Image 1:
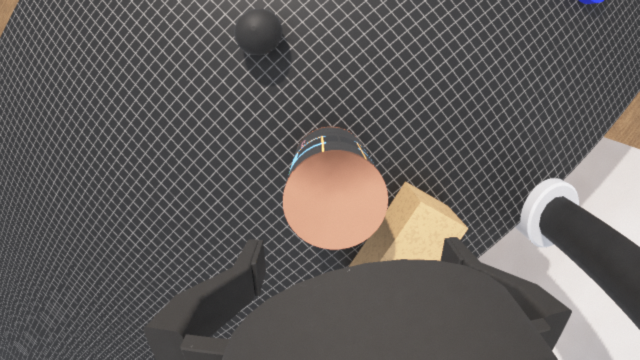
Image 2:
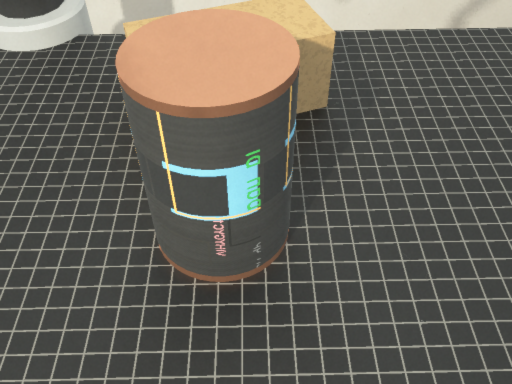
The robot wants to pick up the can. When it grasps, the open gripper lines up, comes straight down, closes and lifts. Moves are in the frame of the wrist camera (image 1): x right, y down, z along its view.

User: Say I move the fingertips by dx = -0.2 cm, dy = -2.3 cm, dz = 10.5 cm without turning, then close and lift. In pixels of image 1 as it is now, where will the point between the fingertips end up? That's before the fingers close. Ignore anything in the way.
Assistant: (338, 194)

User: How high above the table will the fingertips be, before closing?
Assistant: 9.0 cm

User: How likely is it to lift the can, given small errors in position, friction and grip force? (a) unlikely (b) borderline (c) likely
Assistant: b
